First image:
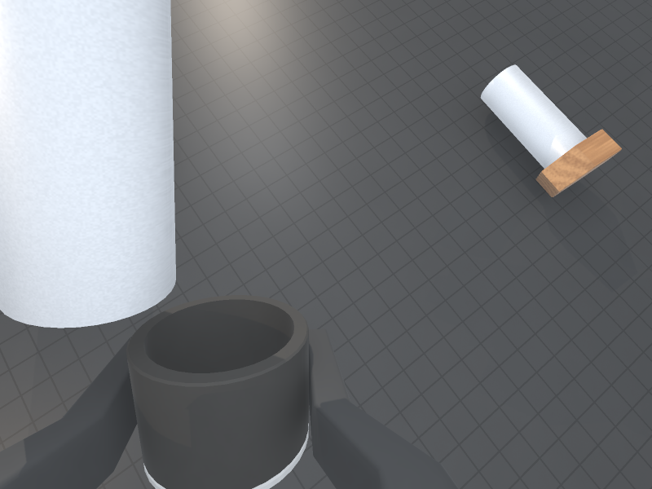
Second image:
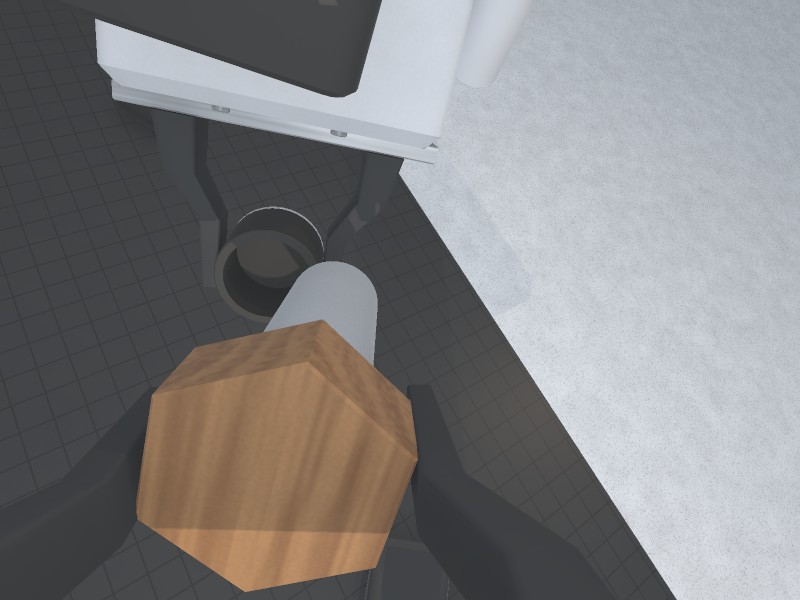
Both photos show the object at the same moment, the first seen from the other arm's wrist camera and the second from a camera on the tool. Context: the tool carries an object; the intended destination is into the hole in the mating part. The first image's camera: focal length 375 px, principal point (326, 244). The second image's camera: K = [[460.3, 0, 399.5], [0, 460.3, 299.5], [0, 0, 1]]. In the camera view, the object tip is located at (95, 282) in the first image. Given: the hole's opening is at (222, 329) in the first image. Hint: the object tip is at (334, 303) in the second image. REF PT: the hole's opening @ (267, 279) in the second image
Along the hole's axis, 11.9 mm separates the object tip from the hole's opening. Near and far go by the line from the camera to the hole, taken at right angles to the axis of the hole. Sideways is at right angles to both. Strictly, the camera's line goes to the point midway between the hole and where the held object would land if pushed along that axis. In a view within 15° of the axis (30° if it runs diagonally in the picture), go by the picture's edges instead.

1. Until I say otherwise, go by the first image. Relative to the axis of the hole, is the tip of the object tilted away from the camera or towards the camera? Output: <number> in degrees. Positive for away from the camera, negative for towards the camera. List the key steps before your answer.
If it were straight, the object would be seen about 71° from end-on
It's seen about 61° from end-on
Its tail end leans 71 - 61 = 10° towards the camera, so its tip points away from the camera
Answer: 10

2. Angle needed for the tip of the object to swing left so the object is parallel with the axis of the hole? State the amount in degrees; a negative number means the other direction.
-4

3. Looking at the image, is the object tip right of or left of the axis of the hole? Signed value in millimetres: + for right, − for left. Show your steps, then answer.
Tip at (95, 282), hole at (222, 329)
Gap along the axis ≈ 11.9 mm
Pushed straight in, it lands at (104, 335)
Its miss has a component of 118.3 px left
Scale that way ≈ 5.22 px/mm
Offset = 118.3 / 5.22 = 22.7 mm
Answer: -22.7
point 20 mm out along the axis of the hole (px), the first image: (216, 240)
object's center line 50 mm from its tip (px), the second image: (310, 375)
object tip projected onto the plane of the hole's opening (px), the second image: (335, 287)
